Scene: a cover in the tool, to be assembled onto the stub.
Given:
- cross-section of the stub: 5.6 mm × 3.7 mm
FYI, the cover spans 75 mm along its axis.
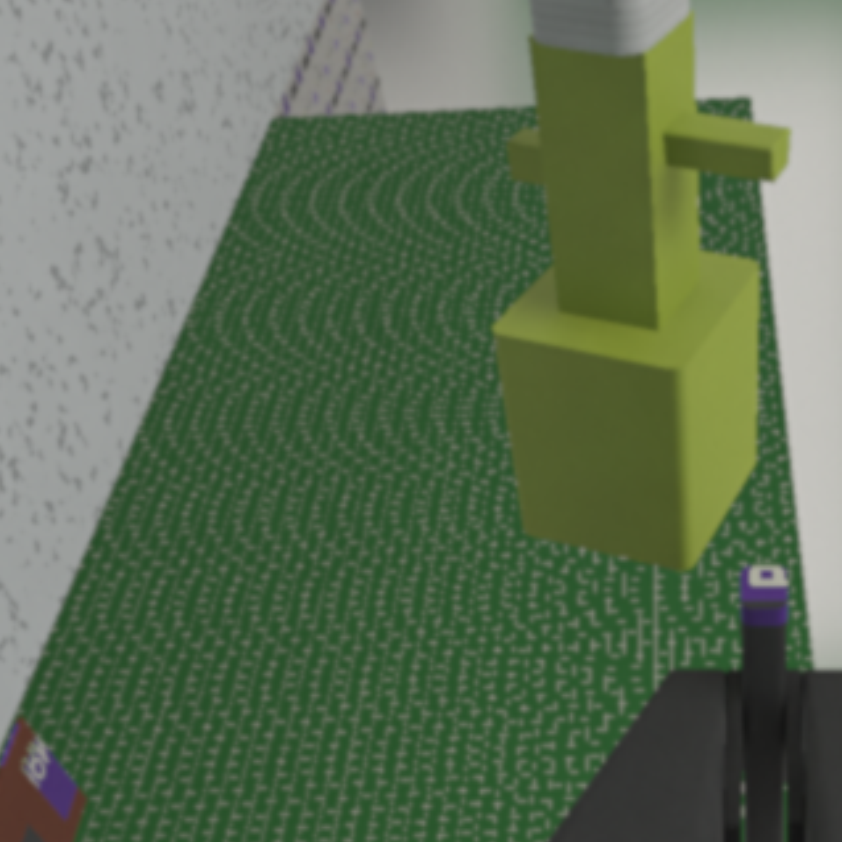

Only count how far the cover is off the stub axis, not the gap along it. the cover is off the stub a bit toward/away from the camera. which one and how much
away, 6.6 mm
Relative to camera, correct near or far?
Near
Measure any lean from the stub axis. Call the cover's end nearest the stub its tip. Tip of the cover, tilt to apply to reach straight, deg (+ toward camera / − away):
2.7°
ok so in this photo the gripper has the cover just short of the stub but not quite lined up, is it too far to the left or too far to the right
too far to the left
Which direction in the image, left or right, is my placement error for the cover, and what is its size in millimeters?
Left, 9.4 mm
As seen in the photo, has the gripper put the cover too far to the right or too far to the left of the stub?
It has put it too far to the left.
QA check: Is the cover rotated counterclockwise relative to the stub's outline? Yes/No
No
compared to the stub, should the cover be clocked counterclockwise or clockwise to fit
counterclockwise
